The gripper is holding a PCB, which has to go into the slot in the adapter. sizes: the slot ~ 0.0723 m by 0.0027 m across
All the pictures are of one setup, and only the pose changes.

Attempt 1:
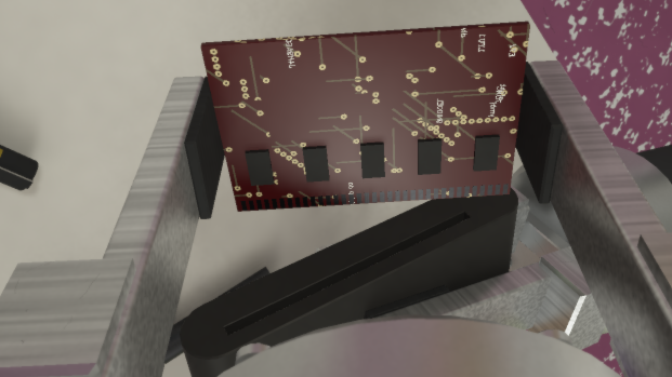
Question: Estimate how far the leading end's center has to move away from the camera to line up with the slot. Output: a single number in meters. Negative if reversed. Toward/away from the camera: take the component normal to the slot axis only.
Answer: -0.0115
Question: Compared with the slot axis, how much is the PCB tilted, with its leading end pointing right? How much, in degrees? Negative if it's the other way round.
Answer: 1
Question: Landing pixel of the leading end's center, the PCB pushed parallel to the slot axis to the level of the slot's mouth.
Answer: (374, 234)
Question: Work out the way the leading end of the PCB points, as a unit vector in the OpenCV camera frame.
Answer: [0.06, 0.80, 0.59]

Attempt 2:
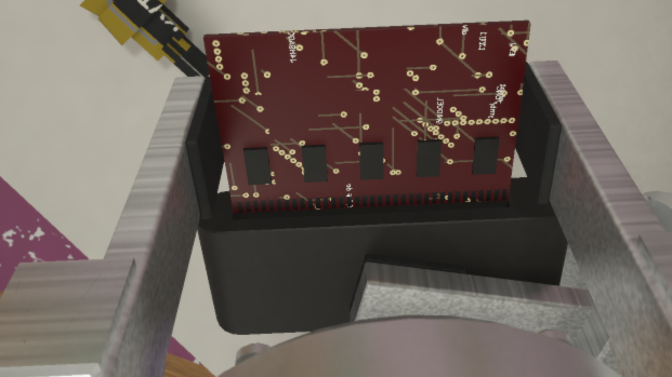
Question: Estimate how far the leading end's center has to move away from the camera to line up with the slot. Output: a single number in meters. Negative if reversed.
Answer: 0.0000
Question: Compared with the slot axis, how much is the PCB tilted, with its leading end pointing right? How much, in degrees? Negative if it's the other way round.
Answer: 0
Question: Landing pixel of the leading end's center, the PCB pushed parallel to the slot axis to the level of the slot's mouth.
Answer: (371, 209)
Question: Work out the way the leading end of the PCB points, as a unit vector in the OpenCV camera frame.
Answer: [0.03, 0.84, 0.54]

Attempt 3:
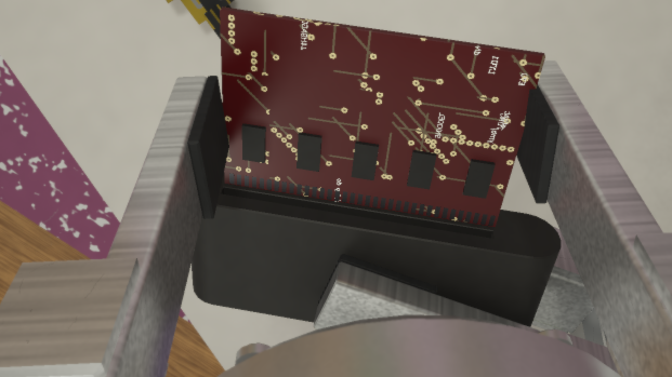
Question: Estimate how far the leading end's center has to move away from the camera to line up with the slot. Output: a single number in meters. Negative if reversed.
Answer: 0.0000
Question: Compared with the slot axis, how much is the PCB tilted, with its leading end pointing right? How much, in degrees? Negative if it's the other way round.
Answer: 0
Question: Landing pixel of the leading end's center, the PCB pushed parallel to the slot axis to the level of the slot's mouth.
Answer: (357, 212)
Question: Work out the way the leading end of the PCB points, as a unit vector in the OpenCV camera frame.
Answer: [-0.09, 0.82, 0.56]

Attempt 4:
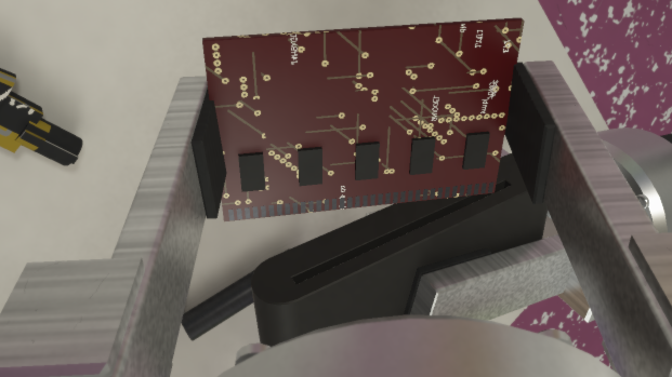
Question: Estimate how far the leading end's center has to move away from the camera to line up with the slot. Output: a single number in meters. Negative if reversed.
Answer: 0.0063
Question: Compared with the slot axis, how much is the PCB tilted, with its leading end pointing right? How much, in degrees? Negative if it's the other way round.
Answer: -2
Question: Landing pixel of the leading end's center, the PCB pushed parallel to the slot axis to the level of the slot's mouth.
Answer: (363, 242)
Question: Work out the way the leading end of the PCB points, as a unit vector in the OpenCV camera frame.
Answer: [-0.01, 0.84, 0.54]

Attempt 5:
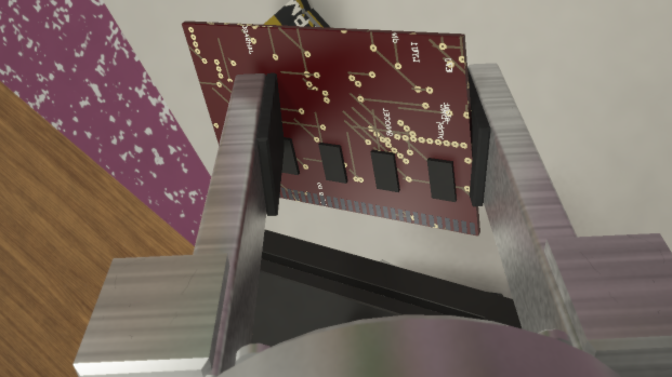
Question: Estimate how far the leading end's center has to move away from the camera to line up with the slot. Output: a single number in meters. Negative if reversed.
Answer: 0.0045
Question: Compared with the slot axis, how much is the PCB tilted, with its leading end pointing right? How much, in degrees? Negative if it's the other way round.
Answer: 5
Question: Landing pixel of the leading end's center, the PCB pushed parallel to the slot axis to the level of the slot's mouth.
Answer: (352, 296)
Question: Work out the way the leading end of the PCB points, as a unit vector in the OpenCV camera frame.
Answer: [0.16, 0.86, 0.48]

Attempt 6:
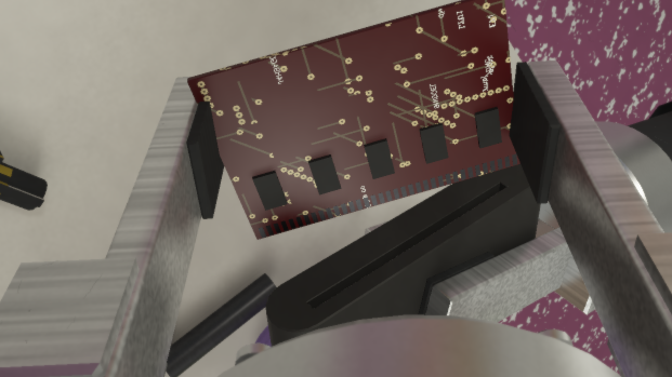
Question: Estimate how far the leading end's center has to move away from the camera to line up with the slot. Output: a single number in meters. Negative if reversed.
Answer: 0.0027
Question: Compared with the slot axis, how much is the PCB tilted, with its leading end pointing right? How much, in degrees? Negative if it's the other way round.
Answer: 10
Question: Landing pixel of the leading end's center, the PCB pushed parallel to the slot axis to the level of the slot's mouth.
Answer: (388, 244)
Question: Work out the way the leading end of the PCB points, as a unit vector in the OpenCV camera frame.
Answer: [0.22, 0.79, 0.57]

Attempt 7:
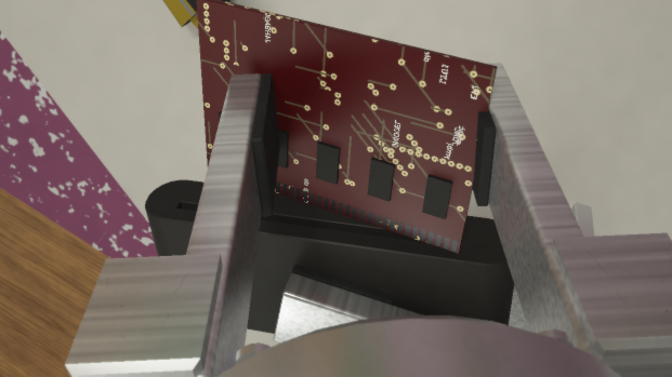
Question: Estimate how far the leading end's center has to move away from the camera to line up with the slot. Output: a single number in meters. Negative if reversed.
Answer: -0.0009
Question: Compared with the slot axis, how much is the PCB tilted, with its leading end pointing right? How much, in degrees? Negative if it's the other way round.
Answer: -6
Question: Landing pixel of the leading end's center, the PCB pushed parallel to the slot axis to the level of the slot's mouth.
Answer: (326, 217)
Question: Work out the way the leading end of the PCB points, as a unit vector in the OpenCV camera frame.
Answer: [-0.06, 0.85, 0.52]

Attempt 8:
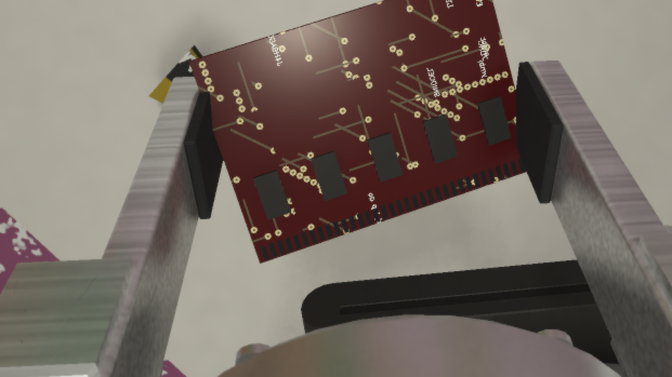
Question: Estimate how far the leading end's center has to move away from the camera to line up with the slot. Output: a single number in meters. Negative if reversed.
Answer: -0.0033
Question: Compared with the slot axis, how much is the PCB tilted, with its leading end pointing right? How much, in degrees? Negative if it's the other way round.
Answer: 12
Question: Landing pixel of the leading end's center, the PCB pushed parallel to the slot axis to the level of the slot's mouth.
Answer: (406, 288)
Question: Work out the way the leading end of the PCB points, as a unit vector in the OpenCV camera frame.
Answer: [0.29, 0.94, 0.18]
